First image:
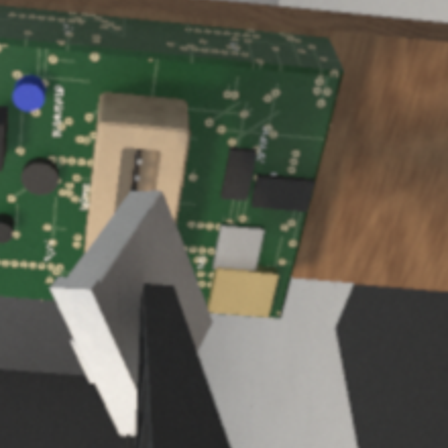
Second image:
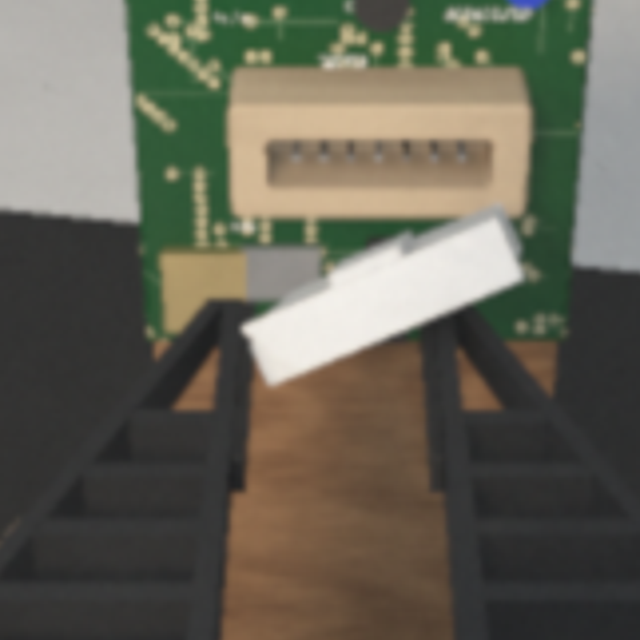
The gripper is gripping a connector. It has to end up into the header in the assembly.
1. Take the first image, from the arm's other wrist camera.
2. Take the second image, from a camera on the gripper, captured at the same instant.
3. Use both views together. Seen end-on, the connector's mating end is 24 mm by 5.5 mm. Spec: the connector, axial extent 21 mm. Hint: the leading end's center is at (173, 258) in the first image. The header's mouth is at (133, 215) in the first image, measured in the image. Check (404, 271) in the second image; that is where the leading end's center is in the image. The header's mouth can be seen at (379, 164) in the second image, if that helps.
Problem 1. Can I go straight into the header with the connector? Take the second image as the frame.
No. Tilt the connector's rear end 7° to the right and 25° further from the camera, pivoting on its leading end. Twist it 26° clockwise, as seen from its rear end. Move the connector 2.1 mm to the left and 5.6 mm nearer to the camera. Then guide it straight in.
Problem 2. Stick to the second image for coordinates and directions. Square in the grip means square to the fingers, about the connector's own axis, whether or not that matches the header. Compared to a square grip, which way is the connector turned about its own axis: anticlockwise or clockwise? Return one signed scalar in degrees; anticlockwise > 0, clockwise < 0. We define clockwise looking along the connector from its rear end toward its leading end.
24
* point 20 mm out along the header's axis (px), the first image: (133, 300)
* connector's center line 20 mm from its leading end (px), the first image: (111, 359)
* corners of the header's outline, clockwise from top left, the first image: (121, 147), (162, 150), (143, 278), (106, 275)
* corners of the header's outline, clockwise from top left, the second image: (264, 139), (494, 139), (491, 188), (266, 188)
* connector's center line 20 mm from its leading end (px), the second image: (382, 301)
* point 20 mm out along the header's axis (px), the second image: (383, 263)
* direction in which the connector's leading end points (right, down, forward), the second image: [0.14, -0.12, 0.98]
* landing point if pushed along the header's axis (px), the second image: (400, 207)
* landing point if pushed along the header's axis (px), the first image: (169, 205)
